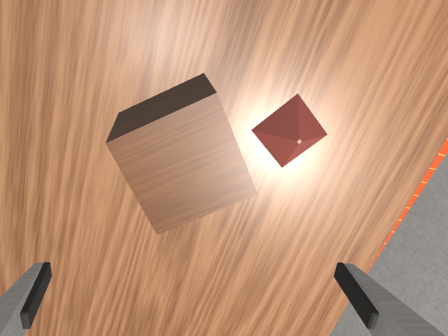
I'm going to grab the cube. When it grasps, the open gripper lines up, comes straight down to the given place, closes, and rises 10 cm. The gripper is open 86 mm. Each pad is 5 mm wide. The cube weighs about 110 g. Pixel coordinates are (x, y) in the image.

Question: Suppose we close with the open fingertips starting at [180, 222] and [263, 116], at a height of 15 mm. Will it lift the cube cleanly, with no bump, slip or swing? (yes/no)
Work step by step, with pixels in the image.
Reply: Way in: clear.
The fingers overlap it by 42 mm from their tips.
They meet a corner or a slope.
That's too steep for friction to hold.
Answer: no
